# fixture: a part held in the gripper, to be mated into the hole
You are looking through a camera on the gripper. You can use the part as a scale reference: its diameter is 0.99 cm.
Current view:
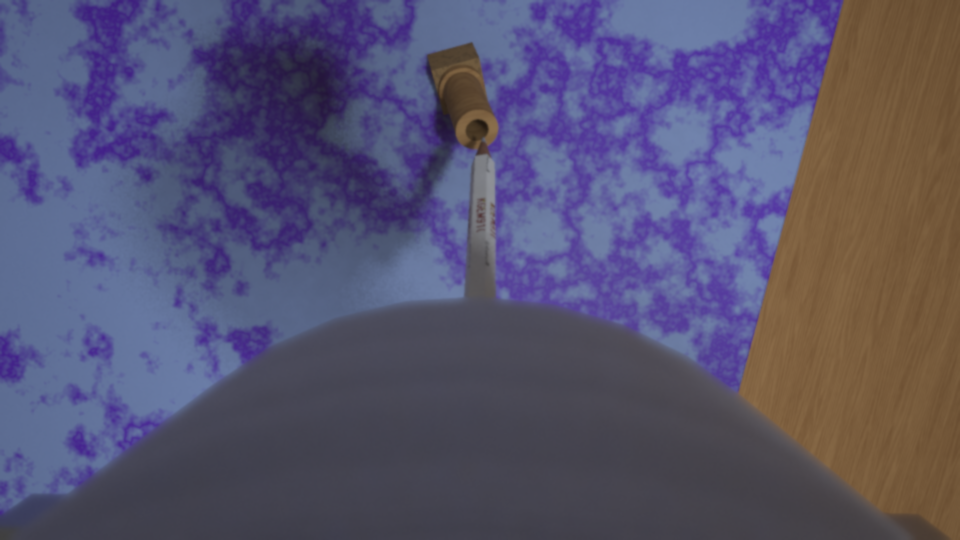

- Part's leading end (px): [483, 138]
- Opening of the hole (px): [477, 130]
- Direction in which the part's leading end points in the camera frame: [0.02, -0.66, 0.75]
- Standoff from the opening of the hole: 10.2 mm
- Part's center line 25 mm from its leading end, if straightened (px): [494, 167]
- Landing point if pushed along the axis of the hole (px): [479, 127]
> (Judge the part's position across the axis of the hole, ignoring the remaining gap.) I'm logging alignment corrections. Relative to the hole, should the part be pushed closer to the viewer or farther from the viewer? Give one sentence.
It should be pushed farther from the viewer.
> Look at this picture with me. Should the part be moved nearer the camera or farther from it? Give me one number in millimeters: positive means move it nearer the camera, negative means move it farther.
-0.8 mm
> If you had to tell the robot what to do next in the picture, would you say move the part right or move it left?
I'd say move it left.
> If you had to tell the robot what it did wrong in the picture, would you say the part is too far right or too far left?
I'd say it's too far right.
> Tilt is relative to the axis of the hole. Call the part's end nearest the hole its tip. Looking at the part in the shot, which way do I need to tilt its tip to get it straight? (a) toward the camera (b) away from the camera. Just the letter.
a
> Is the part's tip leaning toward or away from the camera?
It's leaning away from the camera.
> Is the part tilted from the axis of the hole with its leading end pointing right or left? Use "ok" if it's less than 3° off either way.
Right
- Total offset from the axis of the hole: 1.5 mm
